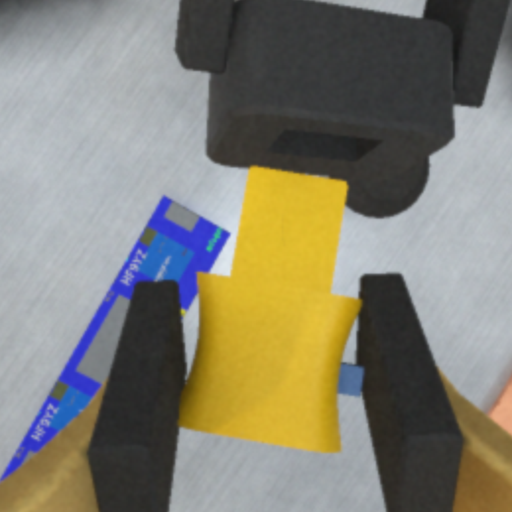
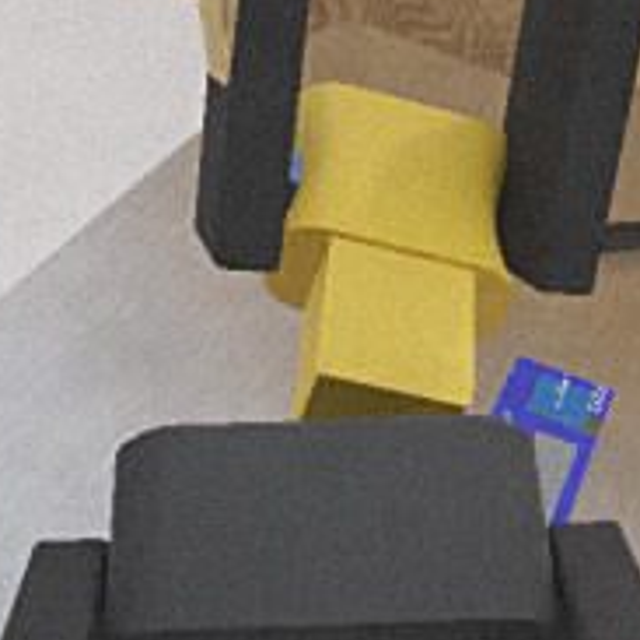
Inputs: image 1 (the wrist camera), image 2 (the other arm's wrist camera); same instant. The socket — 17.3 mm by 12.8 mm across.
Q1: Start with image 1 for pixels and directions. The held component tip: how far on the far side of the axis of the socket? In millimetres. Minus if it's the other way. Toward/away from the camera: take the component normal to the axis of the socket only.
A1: -1

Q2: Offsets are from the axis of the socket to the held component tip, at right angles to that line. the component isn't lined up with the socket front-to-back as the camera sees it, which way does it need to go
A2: back, away from the camera

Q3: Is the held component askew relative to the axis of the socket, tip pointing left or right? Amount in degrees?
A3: Right, 8°

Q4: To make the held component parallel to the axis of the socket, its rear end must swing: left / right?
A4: Right

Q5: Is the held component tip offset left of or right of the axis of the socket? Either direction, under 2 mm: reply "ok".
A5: Left

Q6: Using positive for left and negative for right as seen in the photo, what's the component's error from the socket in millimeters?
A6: +4 mm

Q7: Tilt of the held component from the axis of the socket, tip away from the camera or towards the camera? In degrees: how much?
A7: Towards, 4°

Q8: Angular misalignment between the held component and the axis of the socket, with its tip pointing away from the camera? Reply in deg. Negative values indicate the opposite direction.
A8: -4

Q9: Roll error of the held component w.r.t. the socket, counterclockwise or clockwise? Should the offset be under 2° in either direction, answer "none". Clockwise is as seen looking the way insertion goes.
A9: Counterclockwise

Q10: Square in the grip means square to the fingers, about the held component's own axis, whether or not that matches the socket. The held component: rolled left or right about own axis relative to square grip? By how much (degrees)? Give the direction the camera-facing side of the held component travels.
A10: Left, 1°

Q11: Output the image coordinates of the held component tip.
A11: (297, 180)

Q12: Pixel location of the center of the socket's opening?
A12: (323, 146)

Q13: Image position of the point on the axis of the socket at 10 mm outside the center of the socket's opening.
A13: (322, 202)

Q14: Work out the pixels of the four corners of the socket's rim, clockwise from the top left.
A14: (284, 129), (384, 140), (356, 161), (265, 152)

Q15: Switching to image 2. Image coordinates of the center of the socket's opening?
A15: (336, 480)

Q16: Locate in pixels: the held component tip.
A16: (378, 421)

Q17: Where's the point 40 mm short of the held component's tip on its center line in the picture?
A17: (397, 155)

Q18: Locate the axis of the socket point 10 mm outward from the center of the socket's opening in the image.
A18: (332, 393)

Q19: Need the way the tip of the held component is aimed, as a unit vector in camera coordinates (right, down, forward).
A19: [-0.08, 0.80, -0.59]

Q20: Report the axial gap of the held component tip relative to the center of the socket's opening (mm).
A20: 6 mm

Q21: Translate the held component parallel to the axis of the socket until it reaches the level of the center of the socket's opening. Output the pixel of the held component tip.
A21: (381, 478)

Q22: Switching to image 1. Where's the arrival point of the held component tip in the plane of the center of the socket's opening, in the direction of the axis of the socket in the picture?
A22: (298, 143)

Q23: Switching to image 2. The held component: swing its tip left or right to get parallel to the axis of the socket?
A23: Right

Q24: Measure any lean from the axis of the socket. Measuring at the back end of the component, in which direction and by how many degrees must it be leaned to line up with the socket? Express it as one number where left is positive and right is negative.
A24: +6°
